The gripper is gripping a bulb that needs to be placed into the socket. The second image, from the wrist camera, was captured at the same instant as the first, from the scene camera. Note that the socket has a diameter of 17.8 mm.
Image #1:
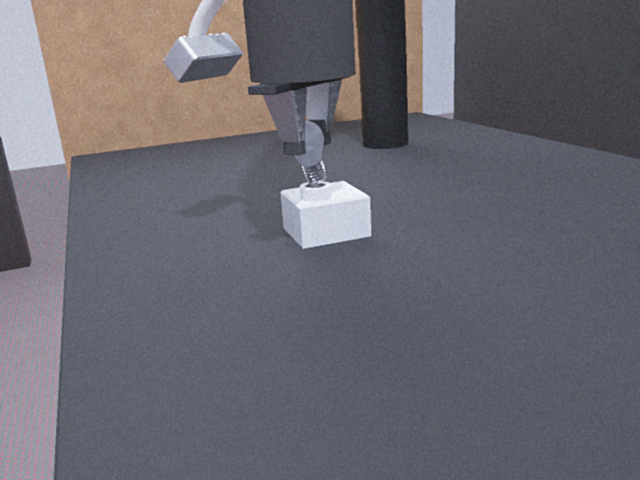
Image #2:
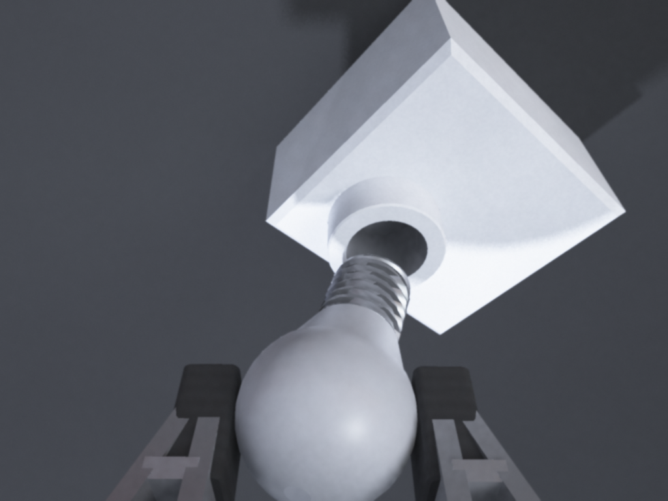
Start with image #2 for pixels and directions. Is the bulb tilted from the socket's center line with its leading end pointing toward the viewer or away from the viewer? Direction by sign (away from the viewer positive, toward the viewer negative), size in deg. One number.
7
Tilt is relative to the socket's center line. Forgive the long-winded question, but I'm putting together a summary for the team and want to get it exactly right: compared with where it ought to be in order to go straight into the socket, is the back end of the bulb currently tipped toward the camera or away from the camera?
Toward
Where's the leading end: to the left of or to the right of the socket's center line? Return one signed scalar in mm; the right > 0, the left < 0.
-3.5
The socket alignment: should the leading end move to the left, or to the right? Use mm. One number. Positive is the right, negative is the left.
3.5
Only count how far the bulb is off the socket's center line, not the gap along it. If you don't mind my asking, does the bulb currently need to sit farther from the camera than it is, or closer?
closer
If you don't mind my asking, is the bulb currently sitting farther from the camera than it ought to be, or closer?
farther
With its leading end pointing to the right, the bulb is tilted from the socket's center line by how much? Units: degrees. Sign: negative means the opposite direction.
15
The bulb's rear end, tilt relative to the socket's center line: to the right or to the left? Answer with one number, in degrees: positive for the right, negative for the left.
-15
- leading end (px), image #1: (317, 179)
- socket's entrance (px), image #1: (315, 185)
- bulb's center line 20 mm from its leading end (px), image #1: (310, 158)
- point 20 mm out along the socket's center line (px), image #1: (313, 161)
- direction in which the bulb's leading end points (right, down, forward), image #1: [0.27, 0.82, 0.51]
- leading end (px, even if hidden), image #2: (373, 284)
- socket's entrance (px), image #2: (386, 252)
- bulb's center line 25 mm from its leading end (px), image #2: (343, 368)
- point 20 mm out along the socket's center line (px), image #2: (394, 321)
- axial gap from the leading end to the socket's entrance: 5.8 mm
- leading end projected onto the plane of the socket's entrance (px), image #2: (372, 266)
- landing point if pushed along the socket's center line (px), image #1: (317, 186)
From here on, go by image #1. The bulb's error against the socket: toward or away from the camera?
Toward
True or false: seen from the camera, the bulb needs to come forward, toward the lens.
False
